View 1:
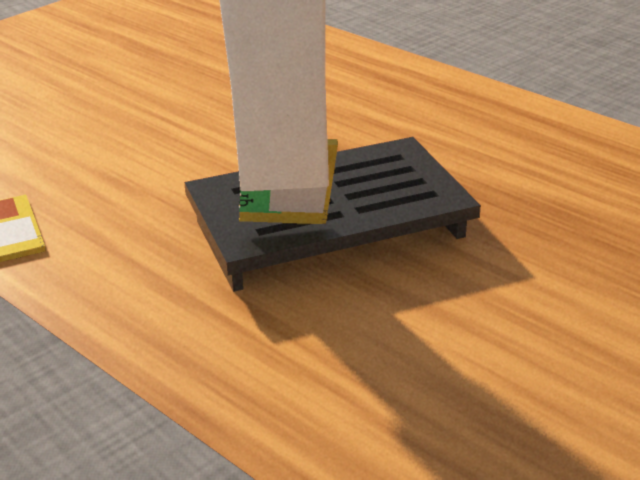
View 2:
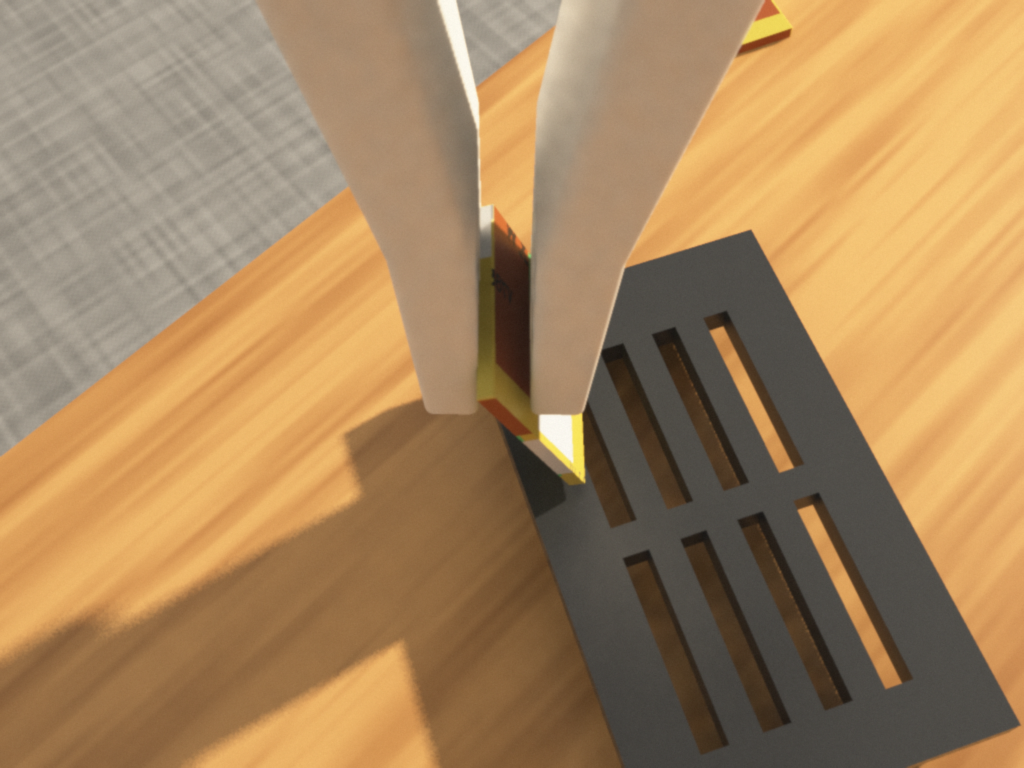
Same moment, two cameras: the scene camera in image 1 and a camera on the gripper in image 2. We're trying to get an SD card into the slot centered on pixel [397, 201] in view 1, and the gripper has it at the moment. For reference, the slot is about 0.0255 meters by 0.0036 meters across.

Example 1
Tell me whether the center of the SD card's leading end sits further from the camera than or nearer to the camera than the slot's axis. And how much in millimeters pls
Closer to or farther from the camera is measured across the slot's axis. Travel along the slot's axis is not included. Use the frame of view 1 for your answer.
13.4 mm nearer

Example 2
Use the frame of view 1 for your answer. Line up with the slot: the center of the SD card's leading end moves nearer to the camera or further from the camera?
Further

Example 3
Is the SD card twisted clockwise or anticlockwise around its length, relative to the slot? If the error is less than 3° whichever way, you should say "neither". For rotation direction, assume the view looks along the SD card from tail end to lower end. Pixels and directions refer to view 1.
Clockwise

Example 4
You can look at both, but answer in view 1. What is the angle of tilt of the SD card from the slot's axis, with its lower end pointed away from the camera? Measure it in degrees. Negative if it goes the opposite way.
17.6

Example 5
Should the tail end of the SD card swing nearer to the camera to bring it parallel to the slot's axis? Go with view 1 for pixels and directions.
No

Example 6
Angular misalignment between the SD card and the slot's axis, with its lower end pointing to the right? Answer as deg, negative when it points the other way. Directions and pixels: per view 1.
-6.3
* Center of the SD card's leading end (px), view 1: (282, 220)
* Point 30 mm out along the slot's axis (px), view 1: (400, 108)
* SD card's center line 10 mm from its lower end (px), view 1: (284, 196)
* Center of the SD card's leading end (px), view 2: (574, 400)
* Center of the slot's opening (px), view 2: (673, 647)
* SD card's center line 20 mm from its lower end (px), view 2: (522, 341)
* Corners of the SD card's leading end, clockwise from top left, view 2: (563, 322), (578, 319), (585, 483), (570, 485)
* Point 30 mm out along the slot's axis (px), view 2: (696, 565)
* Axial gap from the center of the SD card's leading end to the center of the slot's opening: 2.4 mm
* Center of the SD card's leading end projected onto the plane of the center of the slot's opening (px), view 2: (574, 408)
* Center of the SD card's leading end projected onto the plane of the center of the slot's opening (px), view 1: (282, 227)

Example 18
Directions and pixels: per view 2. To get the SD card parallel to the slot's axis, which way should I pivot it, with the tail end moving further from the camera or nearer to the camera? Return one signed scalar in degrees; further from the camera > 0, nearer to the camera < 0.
7.8

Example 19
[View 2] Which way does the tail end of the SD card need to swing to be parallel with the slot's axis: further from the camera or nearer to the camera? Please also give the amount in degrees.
7.8° further
